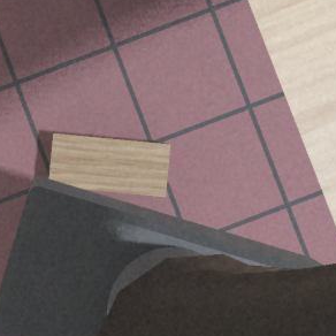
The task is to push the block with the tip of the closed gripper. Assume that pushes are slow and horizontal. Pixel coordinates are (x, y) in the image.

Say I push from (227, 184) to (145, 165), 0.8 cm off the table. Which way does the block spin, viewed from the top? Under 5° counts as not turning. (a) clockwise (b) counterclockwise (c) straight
c
